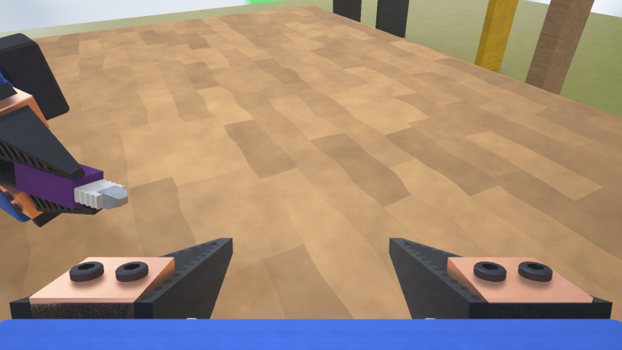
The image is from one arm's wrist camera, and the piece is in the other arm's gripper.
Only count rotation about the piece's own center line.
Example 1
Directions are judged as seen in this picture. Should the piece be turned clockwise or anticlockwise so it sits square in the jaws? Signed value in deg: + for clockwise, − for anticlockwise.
-24.3

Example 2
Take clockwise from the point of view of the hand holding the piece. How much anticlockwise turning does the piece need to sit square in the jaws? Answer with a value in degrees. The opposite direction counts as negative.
-24.3

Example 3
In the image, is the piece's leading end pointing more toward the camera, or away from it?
toward
